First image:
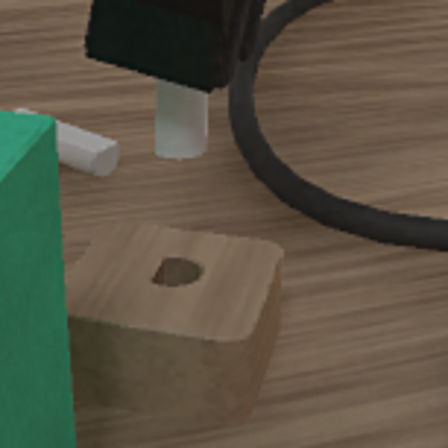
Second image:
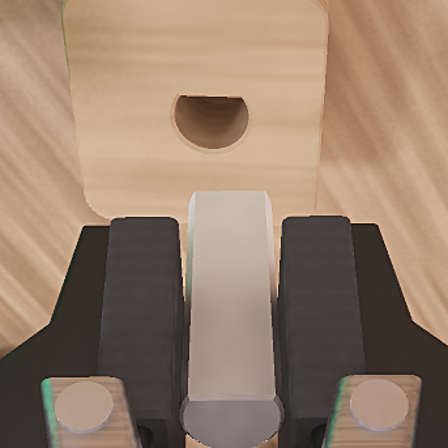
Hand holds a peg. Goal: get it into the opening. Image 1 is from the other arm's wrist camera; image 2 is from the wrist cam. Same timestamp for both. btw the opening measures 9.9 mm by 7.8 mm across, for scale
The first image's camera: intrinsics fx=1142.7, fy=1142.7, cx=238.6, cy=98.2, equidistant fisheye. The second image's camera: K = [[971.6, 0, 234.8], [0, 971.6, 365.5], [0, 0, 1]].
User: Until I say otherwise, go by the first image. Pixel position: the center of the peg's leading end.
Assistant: [177, 150]
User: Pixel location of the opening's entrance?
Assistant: [173, 269]
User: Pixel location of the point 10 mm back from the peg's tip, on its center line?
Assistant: [178, 93]
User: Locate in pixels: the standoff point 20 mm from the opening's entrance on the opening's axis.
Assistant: [172, 165]
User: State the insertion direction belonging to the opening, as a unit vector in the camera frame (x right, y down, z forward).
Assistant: [-0.02, 0.92, 0.38]
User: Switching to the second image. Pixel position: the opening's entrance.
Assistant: [211, 118]
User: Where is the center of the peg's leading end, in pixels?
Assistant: [230, 209]
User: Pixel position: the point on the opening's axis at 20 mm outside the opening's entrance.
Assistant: [195, 205]
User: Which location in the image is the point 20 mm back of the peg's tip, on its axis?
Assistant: [231, 322]
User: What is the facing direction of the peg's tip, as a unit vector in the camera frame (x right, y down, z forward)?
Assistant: [-0.01, -0.69, 0.72]
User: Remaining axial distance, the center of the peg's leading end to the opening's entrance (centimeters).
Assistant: 2.1 cm
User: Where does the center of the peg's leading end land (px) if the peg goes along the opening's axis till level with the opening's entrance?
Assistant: [241, 118]
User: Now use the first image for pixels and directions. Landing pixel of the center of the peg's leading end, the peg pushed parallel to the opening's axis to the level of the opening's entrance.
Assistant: [178, 258]
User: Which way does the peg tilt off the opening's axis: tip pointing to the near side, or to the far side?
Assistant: Near side
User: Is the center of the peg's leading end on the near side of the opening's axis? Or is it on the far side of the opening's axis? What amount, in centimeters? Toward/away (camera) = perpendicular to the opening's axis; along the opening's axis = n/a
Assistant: 0.4 cm to the far side
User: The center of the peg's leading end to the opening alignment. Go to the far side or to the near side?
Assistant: Near side
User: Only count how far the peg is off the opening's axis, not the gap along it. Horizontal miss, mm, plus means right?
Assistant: 1 mm
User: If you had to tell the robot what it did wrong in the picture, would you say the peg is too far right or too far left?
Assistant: I'd say it's too far right.
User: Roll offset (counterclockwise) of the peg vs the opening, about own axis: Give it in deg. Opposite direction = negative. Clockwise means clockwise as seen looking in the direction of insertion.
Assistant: 0
